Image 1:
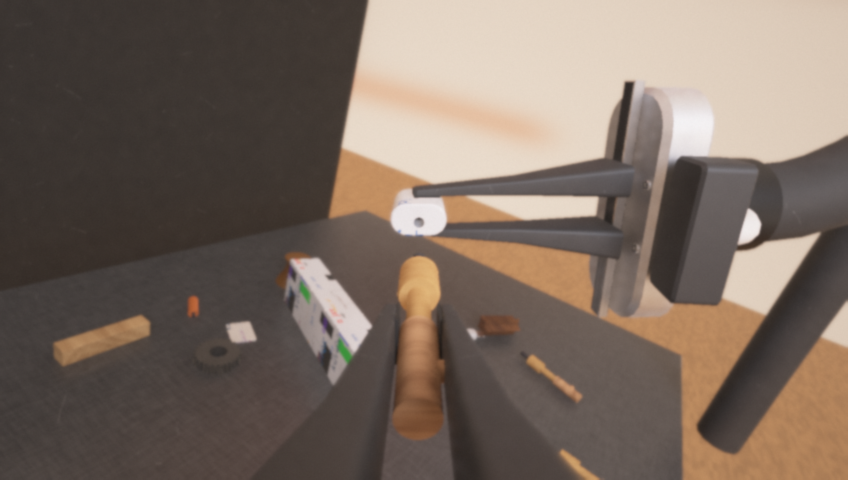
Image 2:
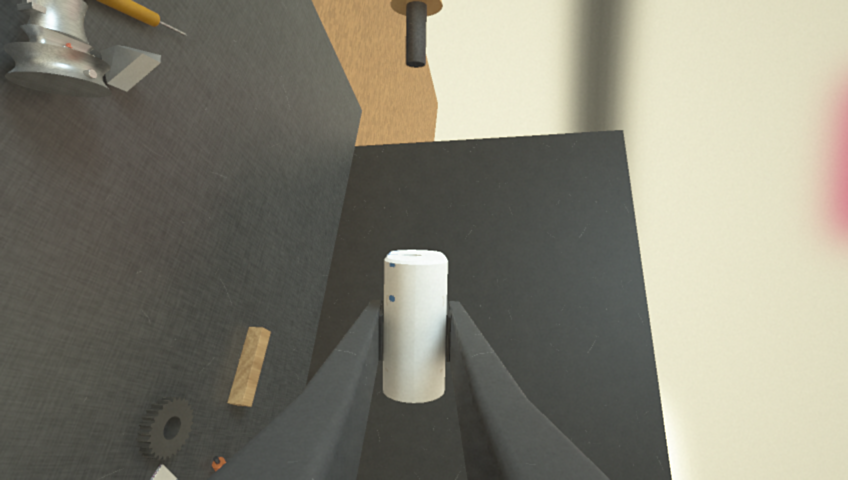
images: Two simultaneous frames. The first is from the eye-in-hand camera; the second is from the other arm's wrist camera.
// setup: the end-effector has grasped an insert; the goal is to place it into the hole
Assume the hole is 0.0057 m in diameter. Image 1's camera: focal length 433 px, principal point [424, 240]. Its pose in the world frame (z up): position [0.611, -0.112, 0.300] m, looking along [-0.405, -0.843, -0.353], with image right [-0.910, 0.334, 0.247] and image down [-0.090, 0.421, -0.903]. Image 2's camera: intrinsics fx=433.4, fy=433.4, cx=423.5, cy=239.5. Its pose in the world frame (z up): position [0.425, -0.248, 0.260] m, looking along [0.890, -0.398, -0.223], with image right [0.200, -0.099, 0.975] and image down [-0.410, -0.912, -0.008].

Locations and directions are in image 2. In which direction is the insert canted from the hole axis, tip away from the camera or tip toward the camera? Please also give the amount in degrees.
0°
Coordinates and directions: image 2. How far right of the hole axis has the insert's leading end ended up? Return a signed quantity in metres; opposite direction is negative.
0.0001
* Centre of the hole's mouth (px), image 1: [419, 222]
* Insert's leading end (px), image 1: [419, 259]
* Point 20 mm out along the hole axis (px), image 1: [419, 235]
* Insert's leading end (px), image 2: [415, 64]
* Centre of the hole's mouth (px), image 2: [411, 255]
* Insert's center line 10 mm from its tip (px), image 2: [416, 25]
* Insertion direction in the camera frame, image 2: [-0.02, 1.00, 0.08]
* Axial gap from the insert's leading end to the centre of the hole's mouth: 0.0502 m
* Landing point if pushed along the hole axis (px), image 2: [412, 255]
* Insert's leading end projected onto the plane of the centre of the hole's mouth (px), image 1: [419, 222]
